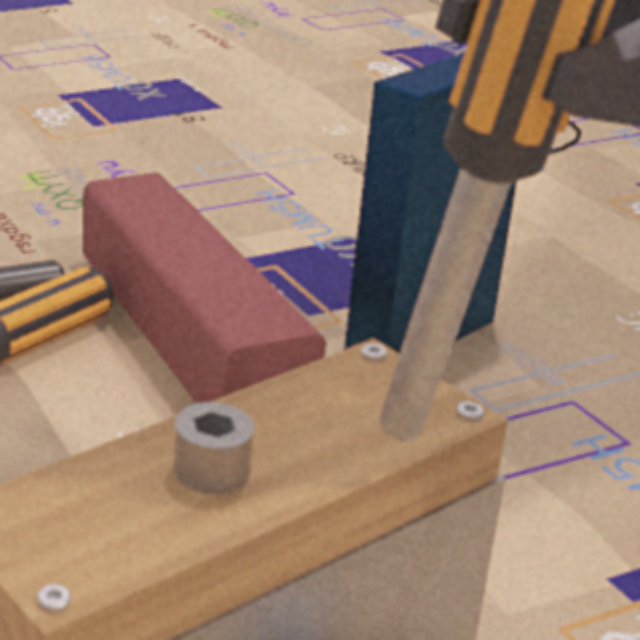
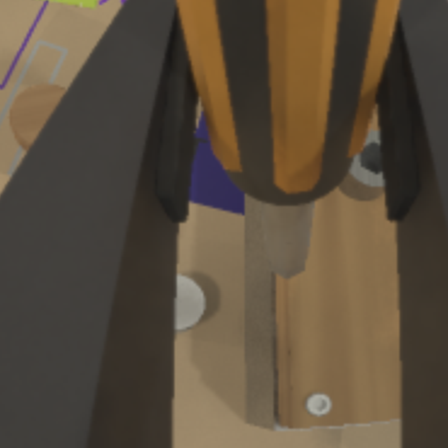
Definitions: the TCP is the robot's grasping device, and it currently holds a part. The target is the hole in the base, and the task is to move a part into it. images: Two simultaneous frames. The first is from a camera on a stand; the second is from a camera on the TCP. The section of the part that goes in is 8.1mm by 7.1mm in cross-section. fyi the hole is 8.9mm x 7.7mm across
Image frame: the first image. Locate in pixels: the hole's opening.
(214, 424)
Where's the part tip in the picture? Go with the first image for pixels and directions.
(398, 428)
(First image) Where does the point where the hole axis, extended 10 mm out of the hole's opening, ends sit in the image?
(217, 380)
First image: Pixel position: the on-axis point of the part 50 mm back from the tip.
(472, 213)
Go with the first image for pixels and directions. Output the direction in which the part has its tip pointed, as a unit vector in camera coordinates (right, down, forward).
[-0.10, 0.82, 0.57]
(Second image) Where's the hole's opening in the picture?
(375, 157)
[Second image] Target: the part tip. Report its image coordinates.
(287, 262)
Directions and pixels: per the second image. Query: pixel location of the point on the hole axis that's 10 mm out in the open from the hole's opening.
(388, 140)
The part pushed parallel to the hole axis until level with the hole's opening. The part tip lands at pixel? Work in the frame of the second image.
(285, 264)
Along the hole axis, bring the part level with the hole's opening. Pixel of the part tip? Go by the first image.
(397, 439)
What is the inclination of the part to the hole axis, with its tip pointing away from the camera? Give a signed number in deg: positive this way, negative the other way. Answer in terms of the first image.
8.3
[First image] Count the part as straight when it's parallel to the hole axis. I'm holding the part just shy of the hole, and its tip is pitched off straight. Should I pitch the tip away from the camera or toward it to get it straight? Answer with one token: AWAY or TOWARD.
TOWARD
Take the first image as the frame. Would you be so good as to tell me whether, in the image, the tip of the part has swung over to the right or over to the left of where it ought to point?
It has swung 7.5° over to the left.
